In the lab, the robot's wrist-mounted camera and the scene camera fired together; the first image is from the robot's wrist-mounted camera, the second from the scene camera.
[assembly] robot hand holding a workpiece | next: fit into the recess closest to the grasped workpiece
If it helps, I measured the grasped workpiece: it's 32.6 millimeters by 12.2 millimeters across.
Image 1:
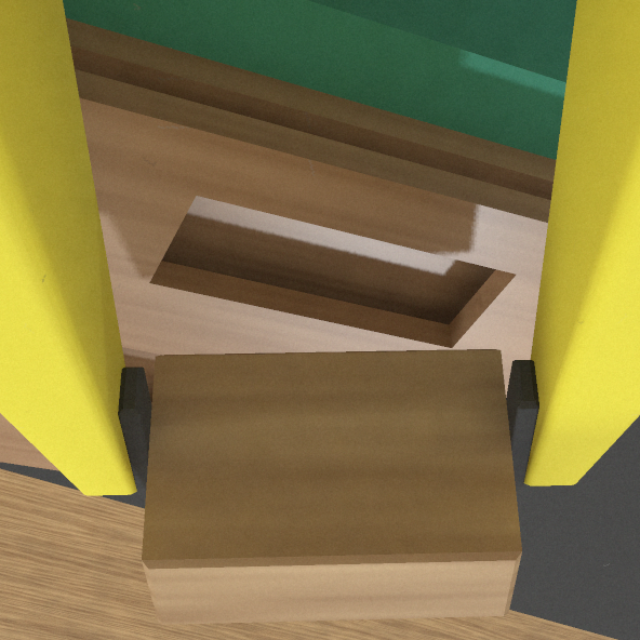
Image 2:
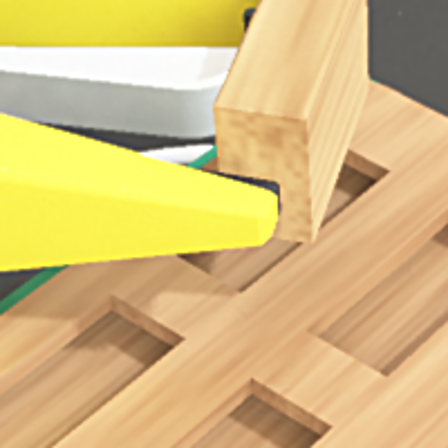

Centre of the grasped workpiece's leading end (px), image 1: x=329, y=385
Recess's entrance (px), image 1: x=335, y=278
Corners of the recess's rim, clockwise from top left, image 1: x=196, y=195, x=516, y=274, x=451, y=348, x=149, y=283
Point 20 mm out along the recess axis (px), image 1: x=349, y=449
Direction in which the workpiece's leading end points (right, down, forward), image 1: [-0.04, -0.83, 0.56]
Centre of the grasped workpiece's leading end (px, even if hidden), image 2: x=299, y=160
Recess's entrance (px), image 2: x=281, y=209
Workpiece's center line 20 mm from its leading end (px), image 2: x=293, y=46
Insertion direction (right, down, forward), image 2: [-0.07, 0.68, 0.73]
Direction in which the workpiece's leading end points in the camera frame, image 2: [-0.03, 0.65, 0.76]
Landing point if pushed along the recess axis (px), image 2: x=299, y=218
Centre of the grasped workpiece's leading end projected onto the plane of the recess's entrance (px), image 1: x=323, y=297

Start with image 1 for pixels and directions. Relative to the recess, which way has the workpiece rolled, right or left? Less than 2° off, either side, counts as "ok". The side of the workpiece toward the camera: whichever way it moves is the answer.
Left

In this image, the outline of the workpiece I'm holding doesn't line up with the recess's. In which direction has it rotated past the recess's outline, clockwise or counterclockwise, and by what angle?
Counterclockwise, 25°.

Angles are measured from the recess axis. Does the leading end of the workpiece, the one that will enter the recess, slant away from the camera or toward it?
away

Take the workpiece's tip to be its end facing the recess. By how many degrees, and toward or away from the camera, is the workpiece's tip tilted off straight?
2 degrees, away from the camera.

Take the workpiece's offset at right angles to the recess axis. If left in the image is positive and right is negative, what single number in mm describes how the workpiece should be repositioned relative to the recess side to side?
-1 mm

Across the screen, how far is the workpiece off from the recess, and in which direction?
1 mm to the left

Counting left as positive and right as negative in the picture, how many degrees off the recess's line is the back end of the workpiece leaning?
3°

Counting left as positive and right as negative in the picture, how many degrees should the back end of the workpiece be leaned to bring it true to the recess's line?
-3°

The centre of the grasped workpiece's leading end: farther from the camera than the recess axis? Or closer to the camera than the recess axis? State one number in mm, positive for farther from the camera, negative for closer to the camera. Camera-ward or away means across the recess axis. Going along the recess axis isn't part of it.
3

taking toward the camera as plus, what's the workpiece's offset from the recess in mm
-3 mm
